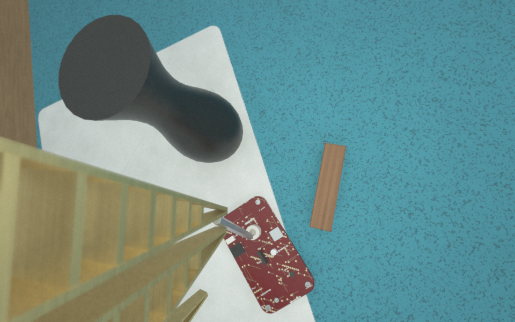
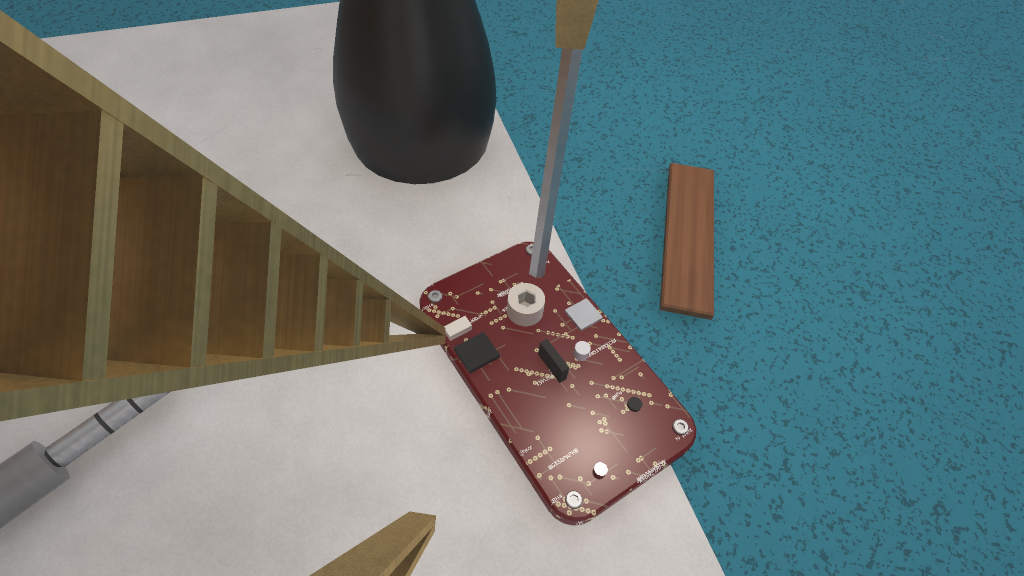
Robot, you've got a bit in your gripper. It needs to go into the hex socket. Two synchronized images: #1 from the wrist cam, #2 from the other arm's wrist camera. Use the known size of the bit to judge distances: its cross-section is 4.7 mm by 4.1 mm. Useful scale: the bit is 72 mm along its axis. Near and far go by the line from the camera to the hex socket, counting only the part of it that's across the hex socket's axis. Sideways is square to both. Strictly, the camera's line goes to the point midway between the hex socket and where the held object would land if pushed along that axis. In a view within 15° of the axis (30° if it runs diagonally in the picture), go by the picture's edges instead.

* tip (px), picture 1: (250, 236)
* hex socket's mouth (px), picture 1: (252, 232)
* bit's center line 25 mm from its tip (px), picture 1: (241, 232)
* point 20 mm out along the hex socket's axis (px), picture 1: (244, 236)
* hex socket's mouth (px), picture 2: (526, 298)
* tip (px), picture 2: (536, 273)
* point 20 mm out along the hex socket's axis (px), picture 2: (531, 254)
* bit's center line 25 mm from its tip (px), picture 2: (549, 192)
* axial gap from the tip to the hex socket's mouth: 12.9 mm
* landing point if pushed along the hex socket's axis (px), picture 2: (533, 300)
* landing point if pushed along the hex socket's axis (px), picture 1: (254, 233)
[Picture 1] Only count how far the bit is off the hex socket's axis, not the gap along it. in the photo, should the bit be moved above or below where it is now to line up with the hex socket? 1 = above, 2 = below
1
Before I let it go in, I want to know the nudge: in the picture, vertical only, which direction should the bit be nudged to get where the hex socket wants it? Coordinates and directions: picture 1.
Up
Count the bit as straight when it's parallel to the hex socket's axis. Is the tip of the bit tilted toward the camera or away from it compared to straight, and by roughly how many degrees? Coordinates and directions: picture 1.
Away from the camera, 10°
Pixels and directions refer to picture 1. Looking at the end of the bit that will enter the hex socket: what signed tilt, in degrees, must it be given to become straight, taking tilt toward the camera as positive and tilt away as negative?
10°
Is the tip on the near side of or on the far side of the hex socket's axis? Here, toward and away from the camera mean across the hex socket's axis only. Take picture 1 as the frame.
near side
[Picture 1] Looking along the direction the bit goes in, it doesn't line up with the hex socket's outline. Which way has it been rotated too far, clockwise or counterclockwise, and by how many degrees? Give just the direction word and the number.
clockwise 13
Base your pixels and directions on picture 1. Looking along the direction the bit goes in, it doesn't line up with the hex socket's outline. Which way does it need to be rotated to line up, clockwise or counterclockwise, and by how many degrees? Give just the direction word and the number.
counterclockwise 13
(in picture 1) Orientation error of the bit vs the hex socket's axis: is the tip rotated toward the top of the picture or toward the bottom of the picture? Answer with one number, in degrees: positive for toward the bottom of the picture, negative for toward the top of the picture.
11
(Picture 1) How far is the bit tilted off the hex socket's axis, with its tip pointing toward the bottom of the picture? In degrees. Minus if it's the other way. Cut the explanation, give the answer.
11
